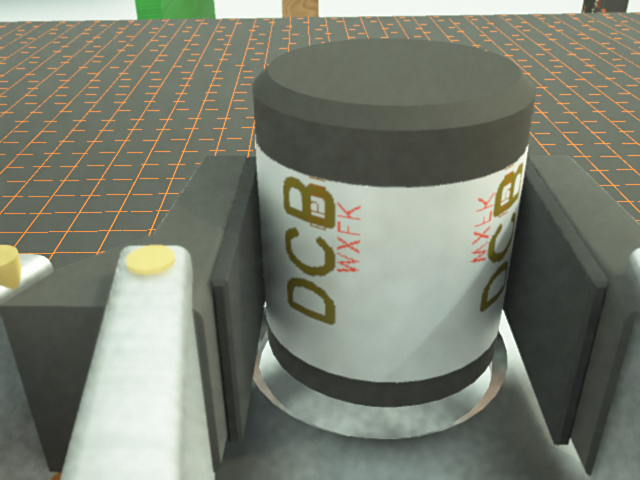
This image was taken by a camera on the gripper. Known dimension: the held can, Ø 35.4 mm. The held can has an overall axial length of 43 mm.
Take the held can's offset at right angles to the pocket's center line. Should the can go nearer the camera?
Yes
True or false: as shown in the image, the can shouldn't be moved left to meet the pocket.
False
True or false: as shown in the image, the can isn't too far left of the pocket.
True
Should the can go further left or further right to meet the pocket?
left
